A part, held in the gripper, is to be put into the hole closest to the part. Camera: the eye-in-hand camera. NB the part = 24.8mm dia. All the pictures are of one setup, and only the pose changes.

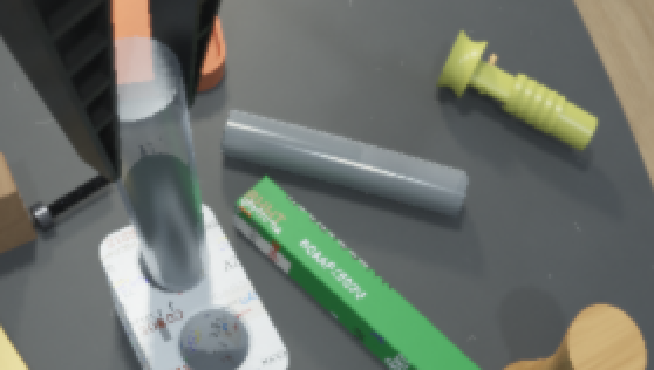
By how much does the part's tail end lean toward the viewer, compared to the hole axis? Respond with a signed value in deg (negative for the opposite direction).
+3
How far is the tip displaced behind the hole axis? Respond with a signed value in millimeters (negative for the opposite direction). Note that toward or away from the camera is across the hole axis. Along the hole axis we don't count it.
-2.7
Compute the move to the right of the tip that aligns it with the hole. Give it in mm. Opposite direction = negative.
-2.6
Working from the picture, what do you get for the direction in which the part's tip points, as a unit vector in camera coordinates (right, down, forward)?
[0.10, 0.36, 0.93]

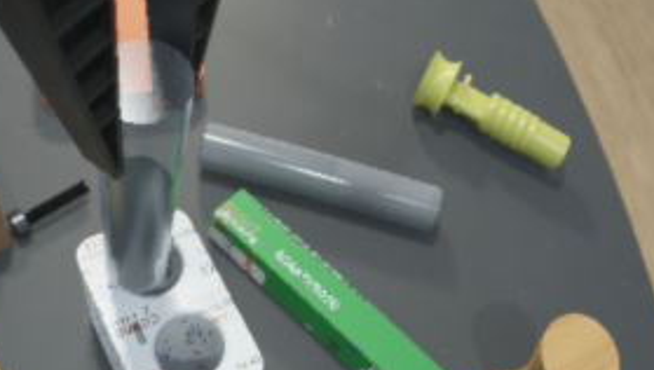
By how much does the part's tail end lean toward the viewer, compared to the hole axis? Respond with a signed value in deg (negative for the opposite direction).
+6
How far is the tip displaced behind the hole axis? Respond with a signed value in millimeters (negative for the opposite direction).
-2.4
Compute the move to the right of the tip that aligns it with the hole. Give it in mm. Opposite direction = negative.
+5.4
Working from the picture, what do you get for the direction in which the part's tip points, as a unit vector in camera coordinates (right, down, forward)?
[-0.06, 0.37, 0.93]

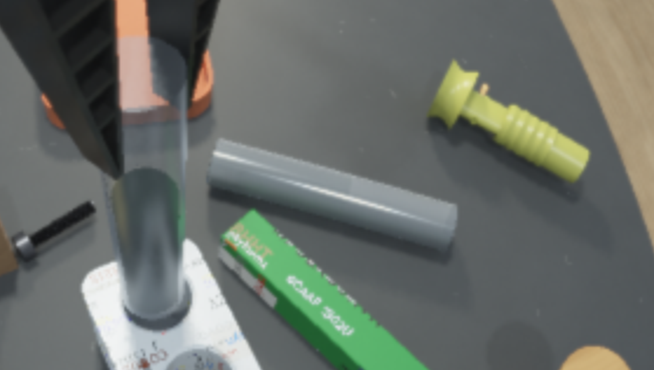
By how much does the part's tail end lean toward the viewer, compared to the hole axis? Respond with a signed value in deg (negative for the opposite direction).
-2
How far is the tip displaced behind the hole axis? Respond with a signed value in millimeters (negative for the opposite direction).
+1.7
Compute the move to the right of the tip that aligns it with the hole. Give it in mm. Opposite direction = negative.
+1.8
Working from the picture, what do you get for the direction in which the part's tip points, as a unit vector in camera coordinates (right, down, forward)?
[0.01, 0.46, 0.89]

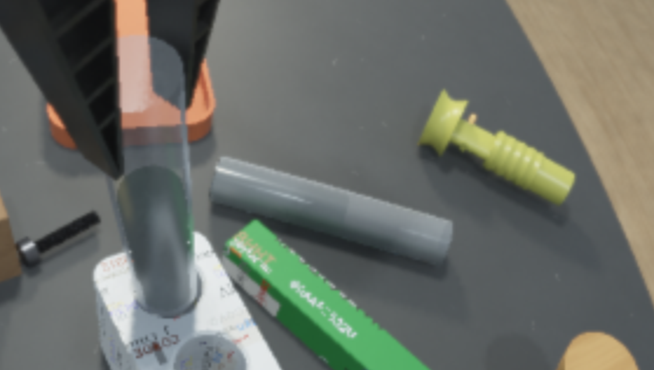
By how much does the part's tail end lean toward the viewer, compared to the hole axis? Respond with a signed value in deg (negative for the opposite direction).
+7
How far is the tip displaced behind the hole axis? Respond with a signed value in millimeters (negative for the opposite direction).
-2.8
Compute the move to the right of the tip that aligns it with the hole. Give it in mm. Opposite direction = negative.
+0.9
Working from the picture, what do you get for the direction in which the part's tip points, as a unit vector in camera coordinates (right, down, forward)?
[0.06, 0.45, 0.89]
